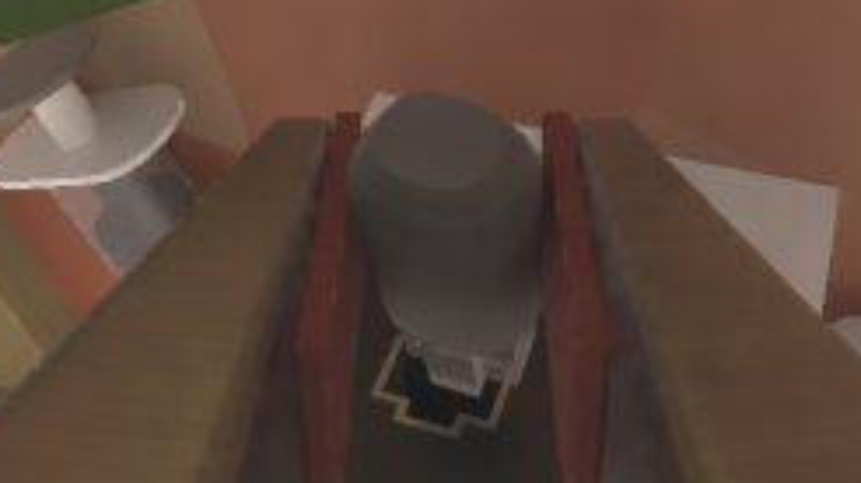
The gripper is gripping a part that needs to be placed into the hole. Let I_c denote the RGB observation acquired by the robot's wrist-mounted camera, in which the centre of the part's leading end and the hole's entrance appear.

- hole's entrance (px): [444, 381]
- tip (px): [472, 342]
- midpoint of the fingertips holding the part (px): [452, 186]
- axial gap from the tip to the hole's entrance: 9.0 mm
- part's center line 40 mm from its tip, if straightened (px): [478, 62]
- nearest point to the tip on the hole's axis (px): [444, 335]
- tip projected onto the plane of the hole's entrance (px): [471, 388]
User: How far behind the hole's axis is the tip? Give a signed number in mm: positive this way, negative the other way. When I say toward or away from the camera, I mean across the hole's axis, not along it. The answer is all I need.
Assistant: -1.0
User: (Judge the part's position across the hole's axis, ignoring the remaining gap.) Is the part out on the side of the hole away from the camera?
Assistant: No
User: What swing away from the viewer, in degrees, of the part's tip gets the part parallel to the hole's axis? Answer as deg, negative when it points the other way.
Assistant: -16
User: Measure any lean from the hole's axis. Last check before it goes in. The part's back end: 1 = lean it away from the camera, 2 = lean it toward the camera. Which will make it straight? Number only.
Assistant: 1
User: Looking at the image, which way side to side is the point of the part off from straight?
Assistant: Right
